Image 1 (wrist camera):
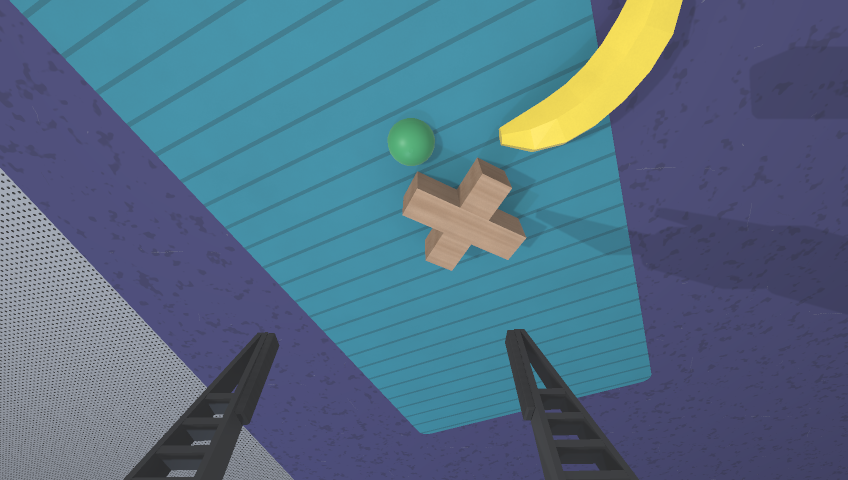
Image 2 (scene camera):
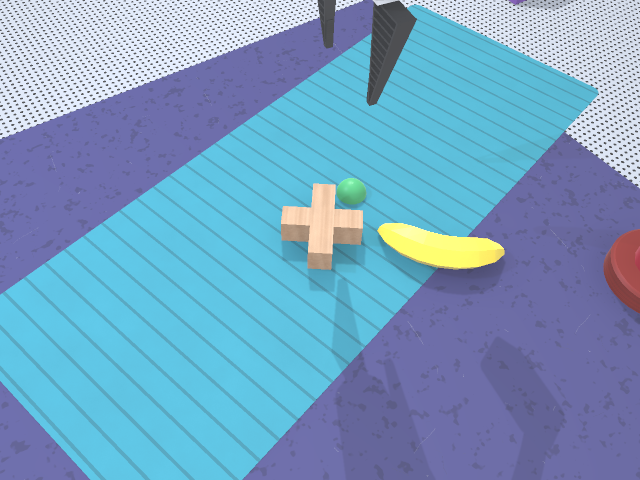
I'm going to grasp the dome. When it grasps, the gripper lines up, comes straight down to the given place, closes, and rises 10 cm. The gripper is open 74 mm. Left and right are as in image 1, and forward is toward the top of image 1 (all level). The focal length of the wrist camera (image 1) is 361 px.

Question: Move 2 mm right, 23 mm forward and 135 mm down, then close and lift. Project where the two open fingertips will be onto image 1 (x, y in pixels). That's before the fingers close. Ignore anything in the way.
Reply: (344, 130) and (469, 129)

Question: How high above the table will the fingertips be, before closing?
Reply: 12 mm

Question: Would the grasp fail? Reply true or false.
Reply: true

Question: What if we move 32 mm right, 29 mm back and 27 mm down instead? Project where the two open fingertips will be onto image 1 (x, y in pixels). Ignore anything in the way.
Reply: (388, 332) and (559, 330)

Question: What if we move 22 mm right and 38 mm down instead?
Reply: (361, 263) and (540, 260)

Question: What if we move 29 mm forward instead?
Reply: (253, 271) and (519, 267)

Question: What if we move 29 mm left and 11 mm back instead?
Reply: (200, 359) and (417, 356)

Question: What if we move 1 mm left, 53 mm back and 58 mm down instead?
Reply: (333, 316) and (470, 314)

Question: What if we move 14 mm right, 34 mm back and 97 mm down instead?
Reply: (365, 245) and (489, 244)

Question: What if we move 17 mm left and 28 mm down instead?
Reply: (255, 281) and (447, 279)

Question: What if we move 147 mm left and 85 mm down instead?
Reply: (42, 208) and (187, 206)
